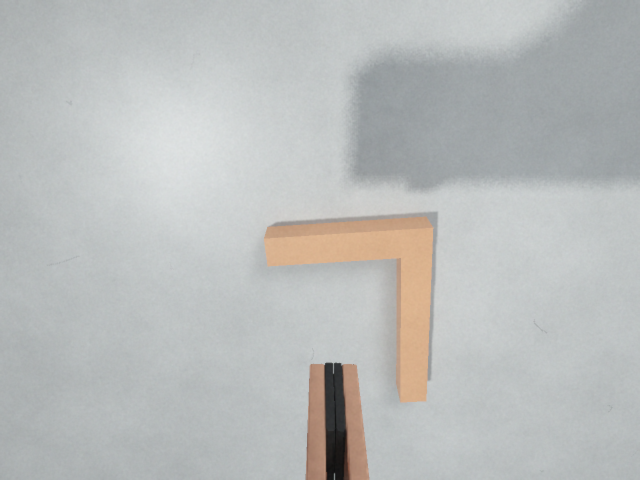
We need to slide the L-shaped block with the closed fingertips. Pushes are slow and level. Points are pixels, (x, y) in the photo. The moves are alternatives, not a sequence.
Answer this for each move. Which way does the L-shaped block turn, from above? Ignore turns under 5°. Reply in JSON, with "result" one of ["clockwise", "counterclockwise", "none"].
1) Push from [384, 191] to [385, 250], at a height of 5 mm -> {"result": "none"}
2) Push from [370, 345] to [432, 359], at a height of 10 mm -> {"result": "counterclockwise"}
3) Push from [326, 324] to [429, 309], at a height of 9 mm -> {"result": "counterclockwise"}
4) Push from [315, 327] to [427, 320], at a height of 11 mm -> {"result": "counterclockwise"}
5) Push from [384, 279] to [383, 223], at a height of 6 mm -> {"result": "none"}
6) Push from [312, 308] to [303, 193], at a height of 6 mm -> {"result": "clockwise"}
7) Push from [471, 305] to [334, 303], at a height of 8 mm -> {"result": "clockwise"}
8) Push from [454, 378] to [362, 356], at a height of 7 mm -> {"result": "clockwise"}
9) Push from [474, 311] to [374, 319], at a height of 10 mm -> {"result": "clockwise"}
